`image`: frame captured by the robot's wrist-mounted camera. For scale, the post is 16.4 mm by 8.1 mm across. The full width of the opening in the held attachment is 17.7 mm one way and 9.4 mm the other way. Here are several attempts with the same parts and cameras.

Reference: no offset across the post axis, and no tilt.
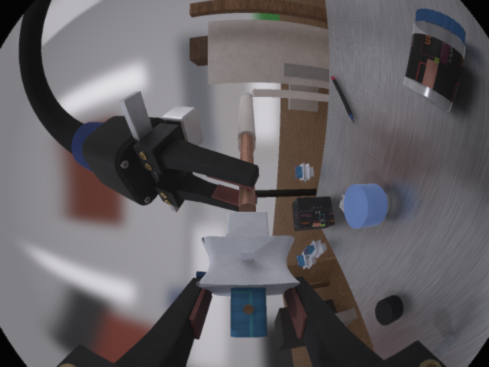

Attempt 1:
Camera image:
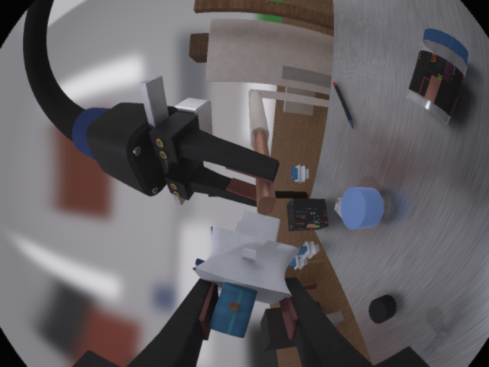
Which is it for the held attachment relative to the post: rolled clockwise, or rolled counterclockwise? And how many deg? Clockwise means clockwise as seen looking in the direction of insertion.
Counterclockwise, 1.6 degrees

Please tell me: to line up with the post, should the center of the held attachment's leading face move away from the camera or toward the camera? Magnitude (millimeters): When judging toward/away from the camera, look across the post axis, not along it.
Toward, 1.4 mm

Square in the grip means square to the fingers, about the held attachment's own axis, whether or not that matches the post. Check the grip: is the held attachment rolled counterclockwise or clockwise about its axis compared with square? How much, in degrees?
Clockwise, 3.2 degrees

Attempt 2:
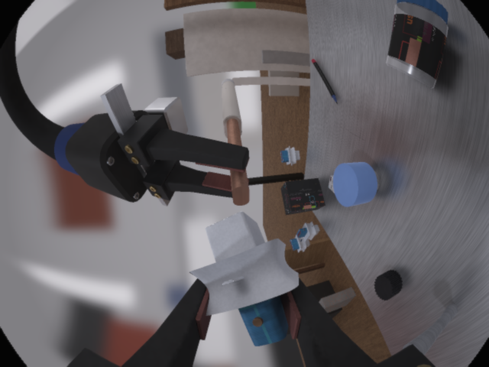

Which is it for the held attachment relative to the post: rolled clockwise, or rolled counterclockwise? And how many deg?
Counterclockwise, 19.0 degrees

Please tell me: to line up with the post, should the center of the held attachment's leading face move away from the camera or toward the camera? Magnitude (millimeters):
Away, 0.2 mm

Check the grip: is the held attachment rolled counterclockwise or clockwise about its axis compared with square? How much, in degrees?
Counterclockwise, 16.9 degrees

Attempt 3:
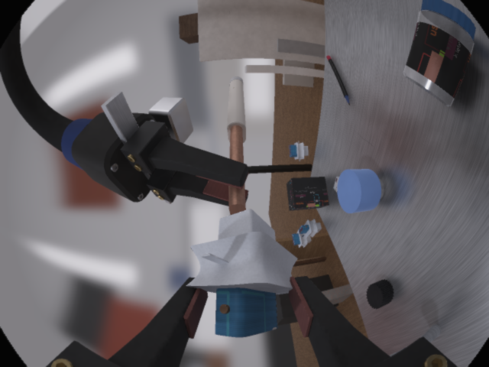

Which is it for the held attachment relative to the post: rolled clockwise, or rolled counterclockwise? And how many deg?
Counterclockwise, 30.2 degrees

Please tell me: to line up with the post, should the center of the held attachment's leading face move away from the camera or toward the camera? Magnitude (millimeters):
Away, 2.1 mm

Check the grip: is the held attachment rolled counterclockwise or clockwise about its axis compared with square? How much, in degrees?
Counterclockwise, 30.2 degrees

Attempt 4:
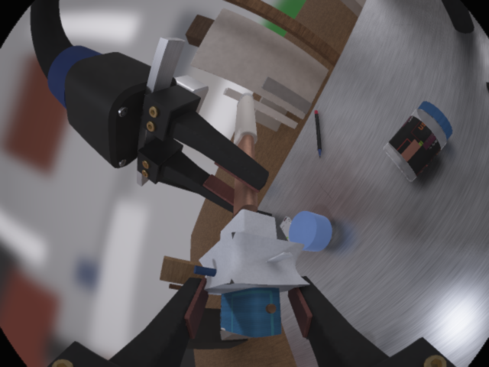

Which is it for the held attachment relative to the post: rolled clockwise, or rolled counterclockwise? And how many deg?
0.0 degrees

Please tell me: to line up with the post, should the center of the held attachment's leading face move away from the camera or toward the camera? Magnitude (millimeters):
Toward, 0.3 mm

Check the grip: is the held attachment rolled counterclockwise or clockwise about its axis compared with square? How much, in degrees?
Clockwise, 28.6 degrees

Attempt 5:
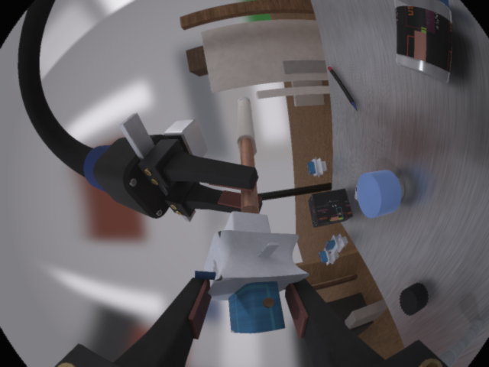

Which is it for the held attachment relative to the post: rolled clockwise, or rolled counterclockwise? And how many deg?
Clockwise, 27.3 degrees

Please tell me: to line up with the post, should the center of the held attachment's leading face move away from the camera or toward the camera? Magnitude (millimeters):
Toward, 0.2 mm

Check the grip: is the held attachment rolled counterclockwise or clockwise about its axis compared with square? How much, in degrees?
Clockwise, 18.0 degrees

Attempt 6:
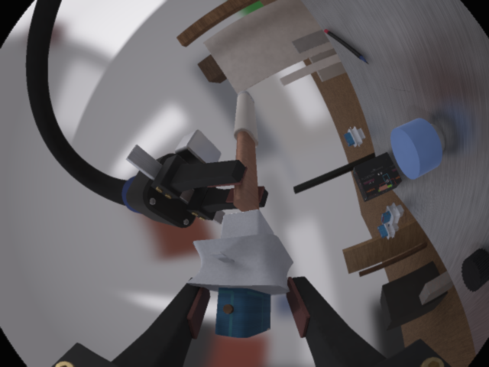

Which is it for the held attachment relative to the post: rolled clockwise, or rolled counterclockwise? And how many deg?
Clockwise, 11.1 degrees

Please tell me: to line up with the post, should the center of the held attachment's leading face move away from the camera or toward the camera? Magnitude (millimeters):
Toward, 1.3 mm

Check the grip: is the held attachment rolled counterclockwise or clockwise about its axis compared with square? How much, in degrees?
Counterclockwise, 21.4 degrees

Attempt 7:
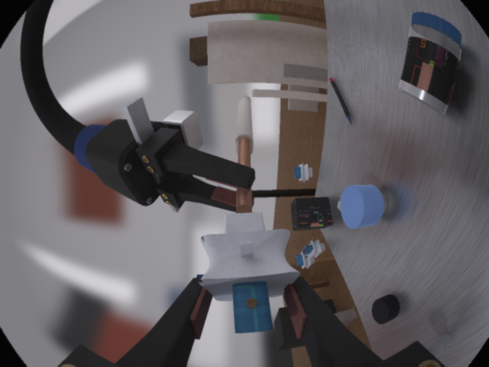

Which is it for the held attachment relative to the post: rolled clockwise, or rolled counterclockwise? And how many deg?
Counterclockwise, 0.3 degrees

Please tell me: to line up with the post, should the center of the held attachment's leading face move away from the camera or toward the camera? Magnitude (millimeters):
Away, 1.7 mm

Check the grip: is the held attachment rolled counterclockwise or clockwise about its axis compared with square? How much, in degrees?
Counterclockwise, 0.5 degrees
